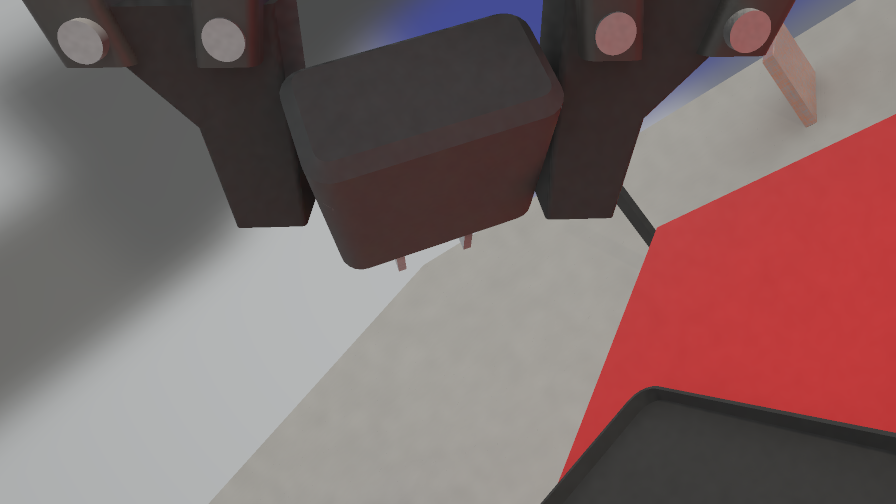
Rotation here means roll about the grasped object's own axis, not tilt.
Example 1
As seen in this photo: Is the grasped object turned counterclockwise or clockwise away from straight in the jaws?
Counterclockwise

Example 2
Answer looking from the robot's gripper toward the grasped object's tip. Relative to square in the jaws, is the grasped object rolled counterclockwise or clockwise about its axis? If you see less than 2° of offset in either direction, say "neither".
Counterclockwise
